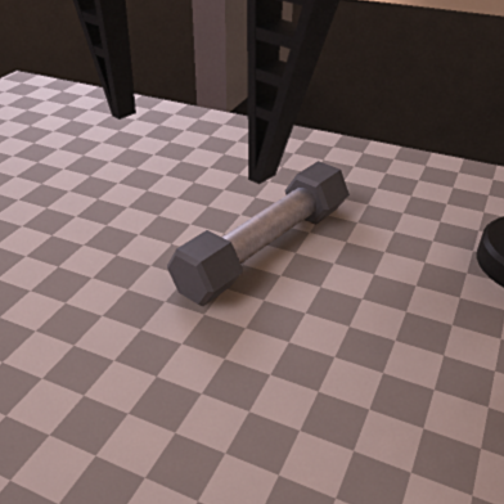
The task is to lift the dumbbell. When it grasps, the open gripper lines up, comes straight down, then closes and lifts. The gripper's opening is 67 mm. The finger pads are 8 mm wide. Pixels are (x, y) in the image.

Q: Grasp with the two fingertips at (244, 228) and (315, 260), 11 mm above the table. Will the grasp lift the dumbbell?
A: Yes.
